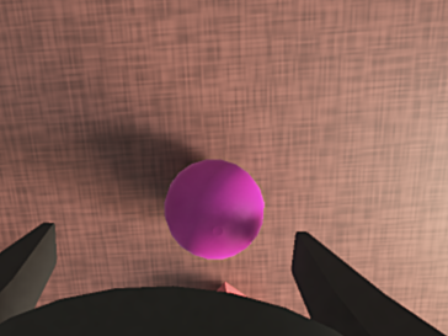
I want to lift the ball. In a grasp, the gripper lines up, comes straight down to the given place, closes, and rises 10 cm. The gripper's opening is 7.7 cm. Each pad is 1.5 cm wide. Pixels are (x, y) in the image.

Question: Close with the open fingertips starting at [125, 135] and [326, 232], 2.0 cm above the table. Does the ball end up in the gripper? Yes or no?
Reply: Yes
